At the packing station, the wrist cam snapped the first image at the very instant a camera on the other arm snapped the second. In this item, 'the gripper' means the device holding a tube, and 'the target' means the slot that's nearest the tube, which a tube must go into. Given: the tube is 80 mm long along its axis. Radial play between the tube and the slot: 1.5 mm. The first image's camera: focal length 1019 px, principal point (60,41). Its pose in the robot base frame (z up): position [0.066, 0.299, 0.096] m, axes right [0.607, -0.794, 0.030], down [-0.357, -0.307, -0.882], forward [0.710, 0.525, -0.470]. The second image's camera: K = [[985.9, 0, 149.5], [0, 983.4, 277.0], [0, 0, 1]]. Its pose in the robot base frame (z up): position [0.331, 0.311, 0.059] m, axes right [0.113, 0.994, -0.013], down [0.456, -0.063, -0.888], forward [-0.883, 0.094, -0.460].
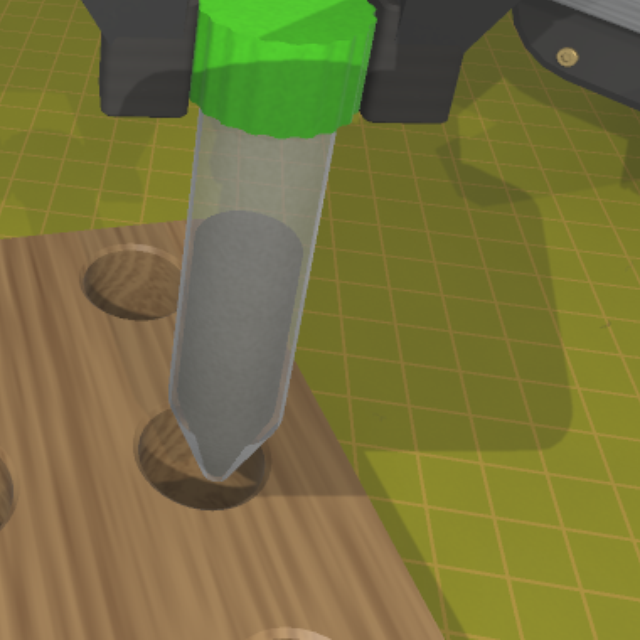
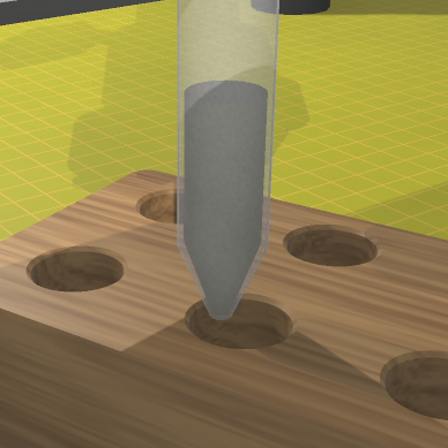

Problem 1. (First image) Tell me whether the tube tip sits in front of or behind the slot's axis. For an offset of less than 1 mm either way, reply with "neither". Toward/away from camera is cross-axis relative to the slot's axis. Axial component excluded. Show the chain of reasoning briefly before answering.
The first image: tip at (215,470), slot at (201,450)
The second image: tip at (220,314), slot at (241,319)
Let g be the gap along the axis, d the offset away from the first image's camera, and s the offset to the right in the first image
s ≈ 2.4 mm
In the first image it looks -2.5 mm out along the axis: 0.66 g + 0.75 d - 0.01 s = -2.5
In the second image it looks 0.8 mm out along the axis: 0.87 g - 0.4 d - 0.29 s = 0.8
Solving: g = 0.1 mm, d = -3.4 mm
So: in front
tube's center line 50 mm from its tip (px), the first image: (253,208)
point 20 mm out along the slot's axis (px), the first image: (214,356)
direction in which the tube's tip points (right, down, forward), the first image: [-0.03, 0.88, 0.47]
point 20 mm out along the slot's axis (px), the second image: (244,224)
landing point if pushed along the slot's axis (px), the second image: (220,315)
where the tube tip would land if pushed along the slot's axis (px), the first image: (214,471)
